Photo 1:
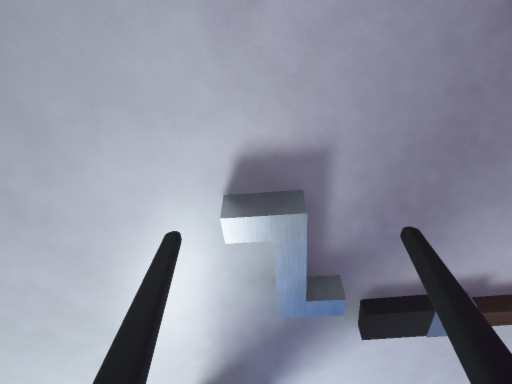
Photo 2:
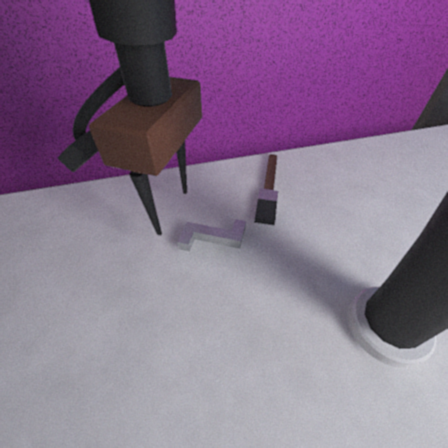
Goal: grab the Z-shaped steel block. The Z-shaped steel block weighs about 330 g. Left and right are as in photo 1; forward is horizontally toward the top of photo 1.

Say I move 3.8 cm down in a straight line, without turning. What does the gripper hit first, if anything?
Nothing
